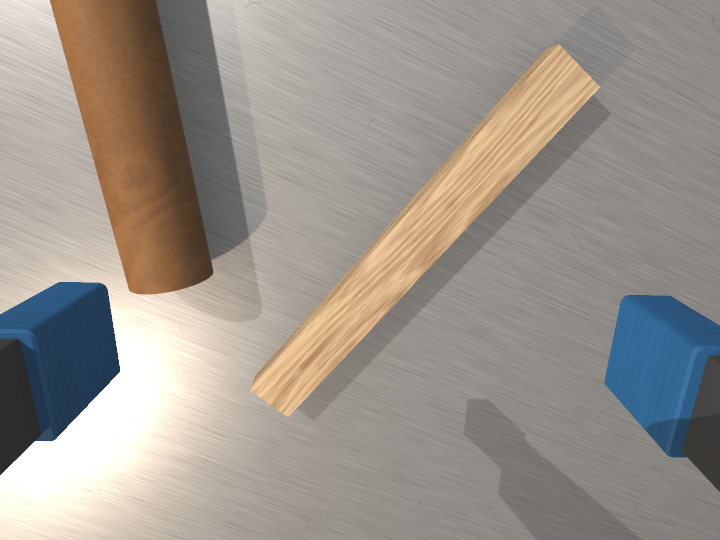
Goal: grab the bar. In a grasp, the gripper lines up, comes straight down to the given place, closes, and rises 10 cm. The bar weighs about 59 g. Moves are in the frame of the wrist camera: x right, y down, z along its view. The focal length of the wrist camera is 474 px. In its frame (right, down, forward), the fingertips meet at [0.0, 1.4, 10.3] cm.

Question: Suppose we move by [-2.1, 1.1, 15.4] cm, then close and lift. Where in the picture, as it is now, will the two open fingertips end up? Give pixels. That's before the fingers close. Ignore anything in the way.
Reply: [222, 315] and [421, 319]

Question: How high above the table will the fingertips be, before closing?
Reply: 0.6 cm

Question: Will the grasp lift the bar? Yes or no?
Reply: Yes

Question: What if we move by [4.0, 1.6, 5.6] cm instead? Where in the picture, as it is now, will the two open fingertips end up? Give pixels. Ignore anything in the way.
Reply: [319, 356] and [641, 364]

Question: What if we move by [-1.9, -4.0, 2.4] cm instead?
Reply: [89, 169] and [491, 178]

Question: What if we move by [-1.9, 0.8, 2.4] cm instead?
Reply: [93, 349] and [493, 359]

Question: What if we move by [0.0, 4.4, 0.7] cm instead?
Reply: [128, 515] and [594, 528]

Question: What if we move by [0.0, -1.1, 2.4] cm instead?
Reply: [160, 279] and [564, 288]

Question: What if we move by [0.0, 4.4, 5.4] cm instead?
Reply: [199, 442] and [524, 450]
